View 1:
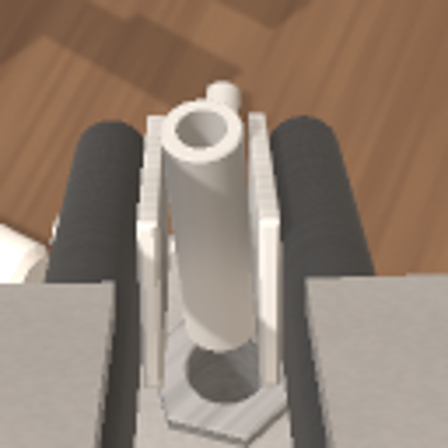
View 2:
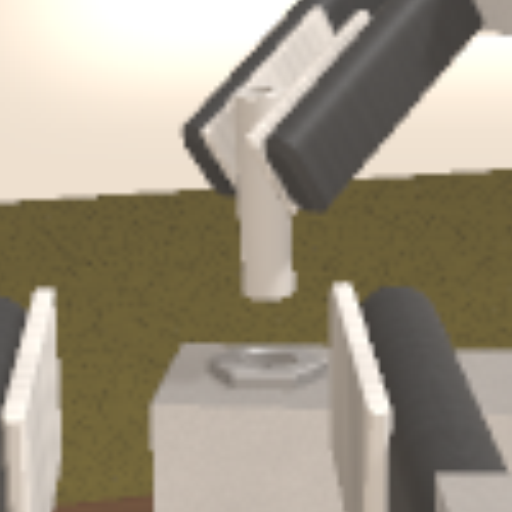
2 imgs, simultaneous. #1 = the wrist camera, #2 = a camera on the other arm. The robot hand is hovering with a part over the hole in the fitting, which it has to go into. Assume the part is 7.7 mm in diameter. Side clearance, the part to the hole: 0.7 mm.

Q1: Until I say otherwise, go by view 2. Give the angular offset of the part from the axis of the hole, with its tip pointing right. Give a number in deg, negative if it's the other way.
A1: 3

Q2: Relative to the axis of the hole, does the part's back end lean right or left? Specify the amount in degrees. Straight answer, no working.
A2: 3 degrees left

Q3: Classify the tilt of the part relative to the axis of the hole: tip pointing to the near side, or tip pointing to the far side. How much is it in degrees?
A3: 5 degrees to the far side
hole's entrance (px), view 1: (226, 366)
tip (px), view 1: (220, 321)
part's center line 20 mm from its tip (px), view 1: (209, 205)
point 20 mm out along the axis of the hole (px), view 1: (223, 279)
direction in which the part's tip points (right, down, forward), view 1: [0.07, 0.64, 0.76]
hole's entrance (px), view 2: (267, 358)
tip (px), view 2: (268, 291)
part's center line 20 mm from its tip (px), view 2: (262, 165)
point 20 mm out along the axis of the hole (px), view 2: (267, 232)
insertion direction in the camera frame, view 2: [0.01, 0.96, 0.28]
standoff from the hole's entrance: 10.8 mm
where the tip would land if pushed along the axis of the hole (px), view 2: (268, 359)
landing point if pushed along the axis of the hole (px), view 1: (222, 366)
